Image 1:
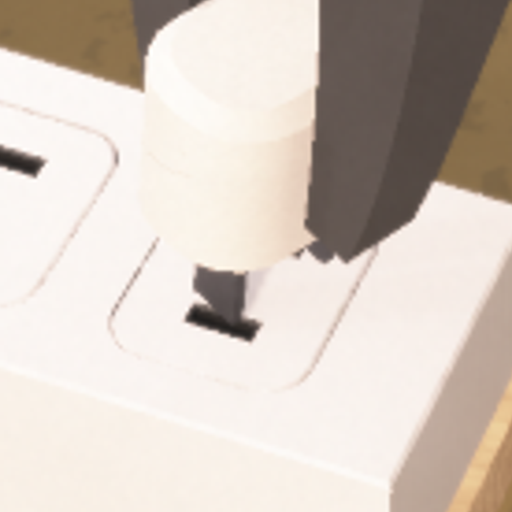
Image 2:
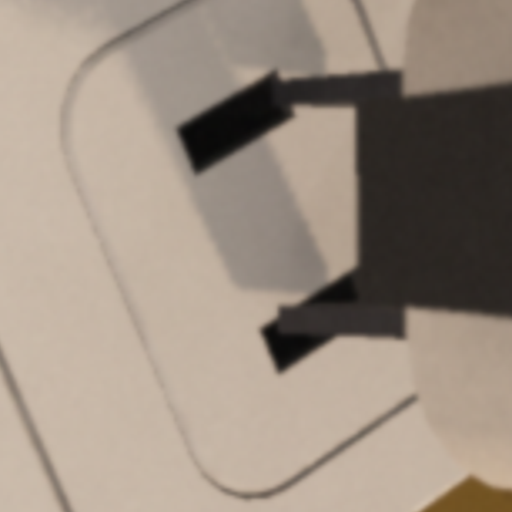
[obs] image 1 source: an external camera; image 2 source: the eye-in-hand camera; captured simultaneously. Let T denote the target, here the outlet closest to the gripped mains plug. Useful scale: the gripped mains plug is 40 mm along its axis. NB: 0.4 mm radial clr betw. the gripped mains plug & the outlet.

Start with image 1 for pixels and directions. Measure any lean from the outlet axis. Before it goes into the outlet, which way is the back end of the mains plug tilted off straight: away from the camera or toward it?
The back end is tilted 3° toward the camera.
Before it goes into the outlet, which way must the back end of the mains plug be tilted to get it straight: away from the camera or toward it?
The back end must be tilted 3° away from the camera.
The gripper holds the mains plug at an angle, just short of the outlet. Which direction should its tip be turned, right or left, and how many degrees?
Right, 3 degrees
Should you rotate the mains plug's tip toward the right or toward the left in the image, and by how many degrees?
Toward the right, 3°
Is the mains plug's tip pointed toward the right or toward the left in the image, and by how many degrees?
Toward the left, 3°
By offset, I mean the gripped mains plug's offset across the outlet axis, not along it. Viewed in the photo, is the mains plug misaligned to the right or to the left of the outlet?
Right
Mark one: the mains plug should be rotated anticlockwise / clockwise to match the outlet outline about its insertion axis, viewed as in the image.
anticlockwise
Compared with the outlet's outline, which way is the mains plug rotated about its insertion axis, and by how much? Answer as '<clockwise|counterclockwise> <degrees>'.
clockwise 26
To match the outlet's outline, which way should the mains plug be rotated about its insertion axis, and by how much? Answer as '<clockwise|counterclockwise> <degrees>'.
counterclockwise 26
